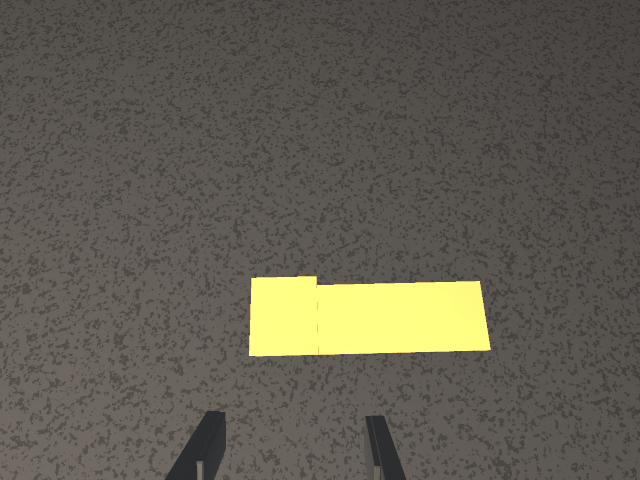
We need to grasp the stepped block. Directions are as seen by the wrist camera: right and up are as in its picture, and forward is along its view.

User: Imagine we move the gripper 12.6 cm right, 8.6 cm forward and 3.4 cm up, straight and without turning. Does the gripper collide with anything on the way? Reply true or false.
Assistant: true
